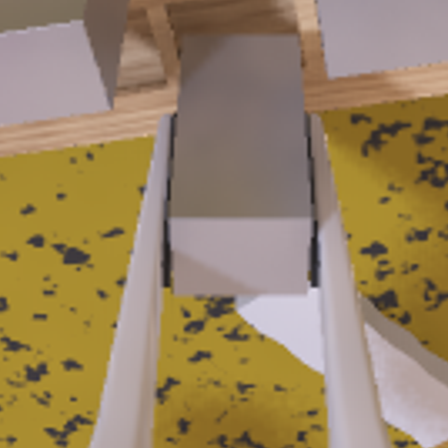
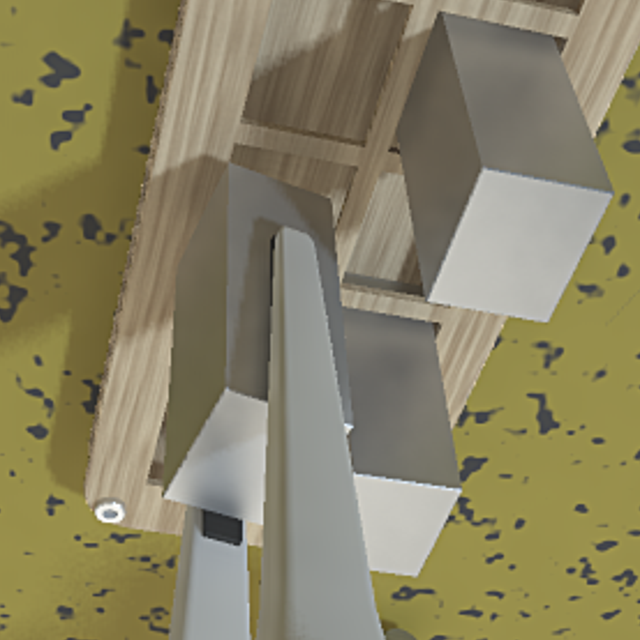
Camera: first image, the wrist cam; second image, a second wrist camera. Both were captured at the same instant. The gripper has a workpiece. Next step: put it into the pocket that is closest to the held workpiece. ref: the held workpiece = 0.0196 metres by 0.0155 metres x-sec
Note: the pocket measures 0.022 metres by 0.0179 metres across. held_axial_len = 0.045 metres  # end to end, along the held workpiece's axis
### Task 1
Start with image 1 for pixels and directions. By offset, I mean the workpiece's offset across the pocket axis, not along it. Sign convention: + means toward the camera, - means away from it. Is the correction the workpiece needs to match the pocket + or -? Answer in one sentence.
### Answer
The correction is +.
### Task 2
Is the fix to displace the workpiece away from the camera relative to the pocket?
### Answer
No
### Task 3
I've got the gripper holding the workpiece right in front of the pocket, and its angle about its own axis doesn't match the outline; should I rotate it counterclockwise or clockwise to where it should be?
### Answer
Rotate it 10° counterclockwise.
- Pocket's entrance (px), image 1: (237, 36)
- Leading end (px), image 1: (240, 71)
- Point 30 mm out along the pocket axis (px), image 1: (236, 148)
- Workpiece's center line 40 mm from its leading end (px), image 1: (240, 236)
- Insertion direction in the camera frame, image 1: [0.00, -0.65, 0.76]
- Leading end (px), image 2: (252, 232)
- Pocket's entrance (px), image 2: (278, 217)
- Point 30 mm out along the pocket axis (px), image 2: (283, 355)
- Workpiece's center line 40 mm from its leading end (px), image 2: (254, 435)
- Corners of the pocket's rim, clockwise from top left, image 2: (234, 142), (358, 166), (318, 284), (203, 264)
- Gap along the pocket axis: 5.1 mm
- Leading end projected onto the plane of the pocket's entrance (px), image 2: (252, 212)
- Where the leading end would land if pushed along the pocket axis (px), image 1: (241, 54)
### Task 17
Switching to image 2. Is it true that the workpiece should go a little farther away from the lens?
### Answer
Yes
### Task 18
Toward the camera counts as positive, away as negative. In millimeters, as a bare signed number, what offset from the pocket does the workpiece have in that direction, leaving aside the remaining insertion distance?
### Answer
1.0
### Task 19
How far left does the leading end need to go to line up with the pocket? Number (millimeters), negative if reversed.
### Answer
-3.8
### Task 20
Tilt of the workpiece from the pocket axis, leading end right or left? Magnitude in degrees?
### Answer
0°
